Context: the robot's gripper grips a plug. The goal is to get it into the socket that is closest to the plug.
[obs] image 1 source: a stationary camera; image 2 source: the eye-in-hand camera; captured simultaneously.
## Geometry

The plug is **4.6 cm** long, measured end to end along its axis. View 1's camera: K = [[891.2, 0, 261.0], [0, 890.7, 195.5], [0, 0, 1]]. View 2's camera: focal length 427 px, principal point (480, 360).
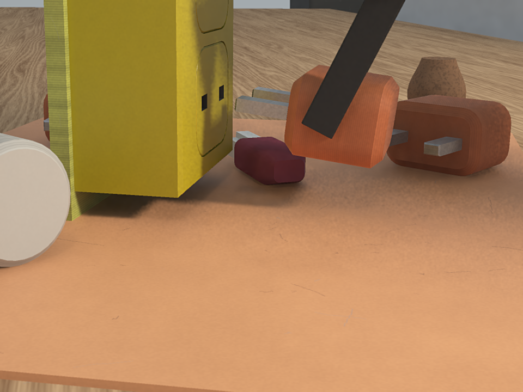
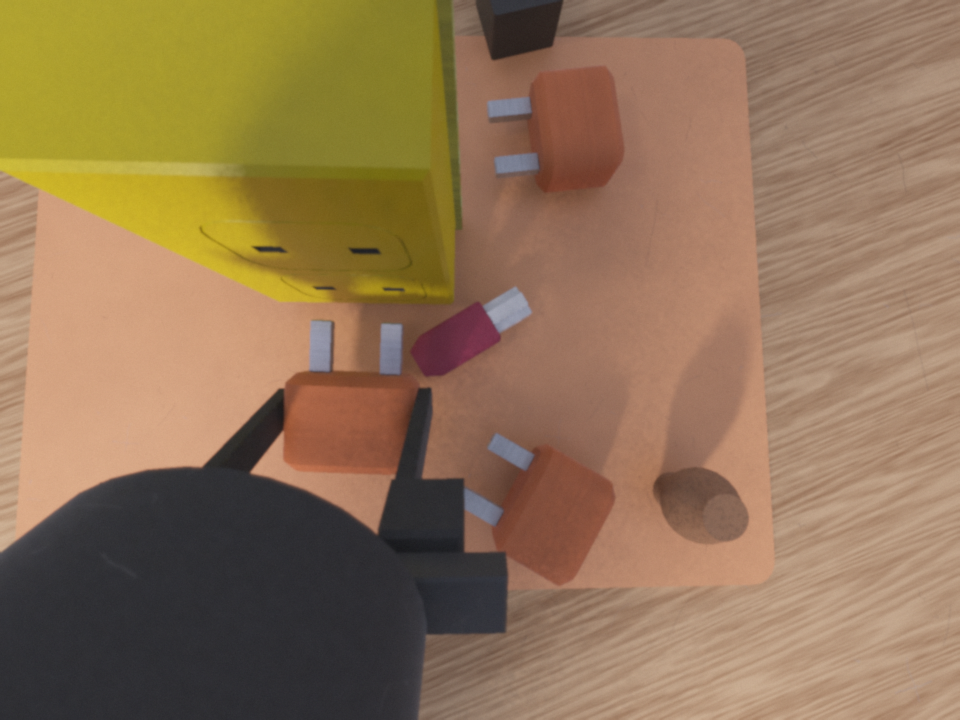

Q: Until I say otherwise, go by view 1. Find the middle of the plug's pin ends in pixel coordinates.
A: (245, 98)
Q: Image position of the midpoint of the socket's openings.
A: (213, 97)
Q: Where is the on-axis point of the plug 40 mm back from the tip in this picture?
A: (372, 119)
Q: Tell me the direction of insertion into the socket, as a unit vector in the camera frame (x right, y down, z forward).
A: [-0.98, -0.06, 0.18]
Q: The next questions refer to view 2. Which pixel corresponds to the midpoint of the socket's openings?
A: (359, 288)
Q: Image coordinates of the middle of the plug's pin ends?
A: (357, 321)
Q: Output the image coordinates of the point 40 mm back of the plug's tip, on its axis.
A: (354, 446)
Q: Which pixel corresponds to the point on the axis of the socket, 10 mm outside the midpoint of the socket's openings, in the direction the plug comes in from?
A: (358, 319)
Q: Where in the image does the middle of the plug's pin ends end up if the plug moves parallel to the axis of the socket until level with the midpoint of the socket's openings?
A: (358, 288)
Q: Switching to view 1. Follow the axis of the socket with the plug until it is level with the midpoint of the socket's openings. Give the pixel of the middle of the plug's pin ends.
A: (213, 96)
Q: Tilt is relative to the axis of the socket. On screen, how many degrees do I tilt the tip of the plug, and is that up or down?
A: 7°, down
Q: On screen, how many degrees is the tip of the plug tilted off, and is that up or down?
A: 7°, up
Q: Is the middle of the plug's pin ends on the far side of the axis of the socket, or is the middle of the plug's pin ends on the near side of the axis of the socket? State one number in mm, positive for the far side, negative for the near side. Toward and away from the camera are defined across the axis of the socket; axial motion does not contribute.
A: 0.0
